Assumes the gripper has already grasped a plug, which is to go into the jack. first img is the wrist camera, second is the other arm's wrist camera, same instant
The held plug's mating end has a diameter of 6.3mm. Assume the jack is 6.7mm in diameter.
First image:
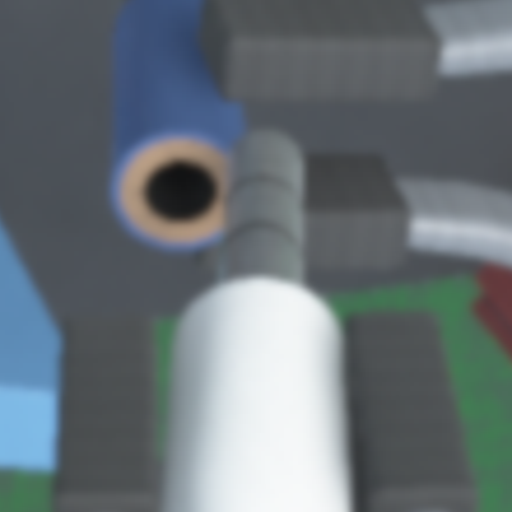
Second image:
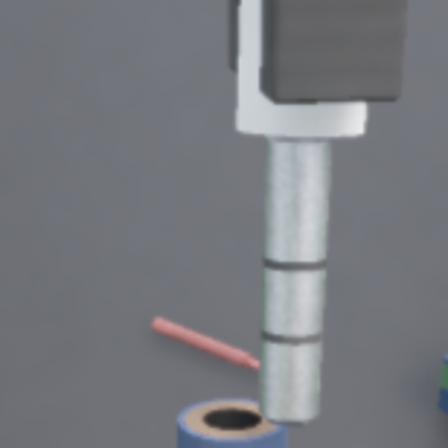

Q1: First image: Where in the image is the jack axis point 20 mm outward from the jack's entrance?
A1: [185, 321]
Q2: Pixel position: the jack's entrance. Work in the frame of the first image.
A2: [180, 191]
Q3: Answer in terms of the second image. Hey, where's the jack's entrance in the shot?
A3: [232, 419]
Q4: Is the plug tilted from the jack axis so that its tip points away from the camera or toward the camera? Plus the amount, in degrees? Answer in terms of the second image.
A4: Toward, 4 degrees
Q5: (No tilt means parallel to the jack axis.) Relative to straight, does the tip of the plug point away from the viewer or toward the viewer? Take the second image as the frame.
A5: toward
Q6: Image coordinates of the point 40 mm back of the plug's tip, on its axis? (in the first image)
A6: [255, 434]
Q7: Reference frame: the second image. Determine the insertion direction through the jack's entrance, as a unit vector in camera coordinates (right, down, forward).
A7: [0.01, 0.92, 0.38]
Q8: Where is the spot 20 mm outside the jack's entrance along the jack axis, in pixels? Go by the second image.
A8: [233, 244]
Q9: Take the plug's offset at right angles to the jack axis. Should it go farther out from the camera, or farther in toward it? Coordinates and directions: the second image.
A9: Farther out from the camera, 6.2 mm.
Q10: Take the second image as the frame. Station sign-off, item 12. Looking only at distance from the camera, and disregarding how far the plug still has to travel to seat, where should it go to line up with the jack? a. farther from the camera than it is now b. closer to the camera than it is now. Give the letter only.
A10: a
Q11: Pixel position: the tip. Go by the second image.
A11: [287, 420]
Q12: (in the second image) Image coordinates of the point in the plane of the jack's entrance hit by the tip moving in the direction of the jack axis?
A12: [286, 442]
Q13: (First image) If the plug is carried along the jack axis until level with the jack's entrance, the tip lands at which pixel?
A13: [262, 142]
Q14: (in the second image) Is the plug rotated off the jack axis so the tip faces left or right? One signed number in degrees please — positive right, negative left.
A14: -1
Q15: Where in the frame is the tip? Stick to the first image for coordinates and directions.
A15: [264, 157]
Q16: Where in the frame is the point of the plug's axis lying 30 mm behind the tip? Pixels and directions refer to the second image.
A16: [300, 130]
